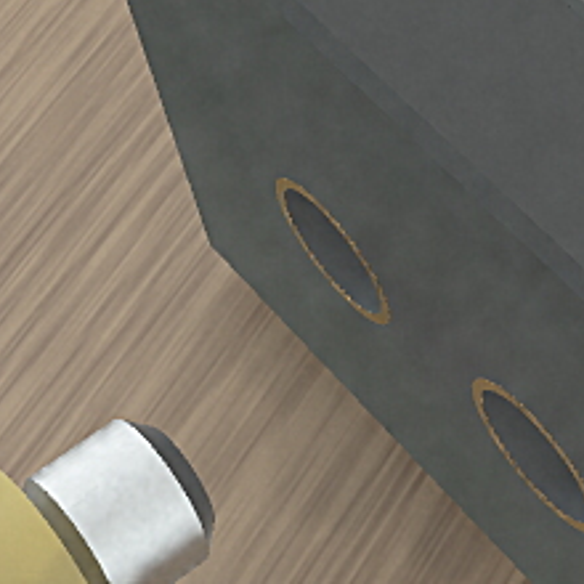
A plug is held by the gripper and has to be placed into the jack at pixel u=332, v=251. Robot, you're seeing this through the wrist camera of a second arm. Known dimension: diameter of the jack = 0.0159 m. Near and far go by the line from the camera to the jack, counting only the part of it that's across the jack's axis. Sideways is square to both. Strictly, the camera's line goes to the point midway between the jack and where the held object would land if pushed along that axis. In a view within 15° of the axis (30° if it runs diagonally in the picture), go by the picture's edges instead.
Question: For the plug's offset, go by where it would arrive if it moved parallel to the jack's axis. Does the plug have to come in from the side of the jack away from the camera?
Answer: No
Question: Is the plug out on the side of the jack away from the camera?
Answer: No
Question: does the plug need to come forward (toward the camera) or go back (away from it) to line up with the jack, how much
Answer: back, 12.3 mm
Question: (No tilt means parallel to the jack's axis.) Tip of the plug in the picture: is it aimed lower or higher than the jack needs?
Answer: lower
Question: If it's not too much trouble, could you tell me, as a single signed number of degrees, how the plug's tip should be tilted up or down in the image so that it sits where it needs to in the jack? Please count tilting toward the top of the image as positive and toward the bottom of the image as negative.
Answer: +3°
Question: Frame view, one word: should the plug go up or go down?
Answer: up
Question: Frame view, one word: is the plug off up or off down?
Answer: down
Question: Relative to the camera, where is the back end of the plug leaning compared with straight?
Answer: Toward the camera
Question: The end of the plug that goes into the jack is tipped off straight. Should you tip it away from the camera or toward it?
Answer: toward
